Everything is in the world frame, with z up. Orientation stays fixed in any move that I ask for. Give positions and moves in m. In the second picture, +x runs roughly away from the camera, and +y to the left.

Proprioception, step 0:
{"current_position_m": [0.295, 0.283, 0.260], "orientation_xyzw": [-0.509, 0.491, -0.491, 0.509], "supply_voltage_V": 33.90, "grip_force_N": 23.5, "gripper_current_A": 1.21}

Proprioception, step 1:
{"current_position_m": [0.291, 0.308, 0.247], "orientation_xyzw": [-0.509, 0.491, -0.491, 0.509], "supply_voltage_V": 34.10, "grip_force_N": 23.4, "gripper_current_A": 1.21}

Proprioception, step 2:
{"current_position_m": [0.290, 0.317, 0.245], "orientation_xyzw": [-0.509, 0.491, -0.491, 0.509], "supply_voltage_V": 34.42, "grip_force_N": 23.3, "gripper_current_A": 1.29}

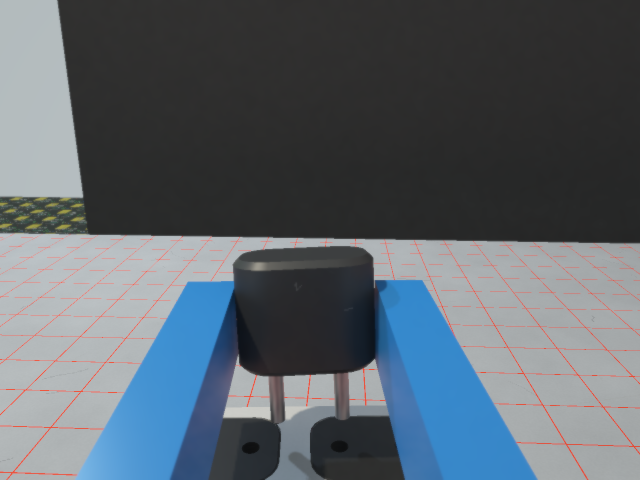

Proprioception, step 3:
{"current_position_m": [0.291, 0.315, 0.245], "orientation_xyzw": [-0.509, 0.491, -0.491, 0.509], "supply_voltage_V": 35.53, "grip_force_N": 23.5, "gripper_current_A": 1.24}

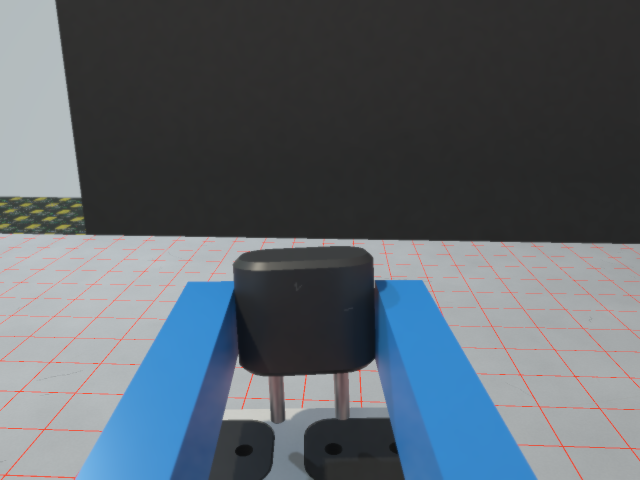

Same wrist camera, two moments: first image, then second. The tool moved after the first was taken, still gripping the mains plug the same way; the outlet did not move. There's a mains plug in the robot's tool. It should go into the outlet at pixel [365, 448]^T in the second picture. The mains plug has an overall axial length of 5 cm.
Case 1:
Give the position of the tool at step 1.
[0.291, 0.308, 0.247]
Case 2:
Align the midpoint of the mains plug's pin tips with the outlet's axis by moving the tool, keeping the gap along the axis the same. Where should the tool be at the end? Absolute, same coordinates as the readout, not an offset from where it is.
[0.288, 0.299, 0.245]
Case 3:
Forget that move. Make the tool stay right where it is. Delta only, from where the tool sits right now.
[0.000, 0.000, 0.000]
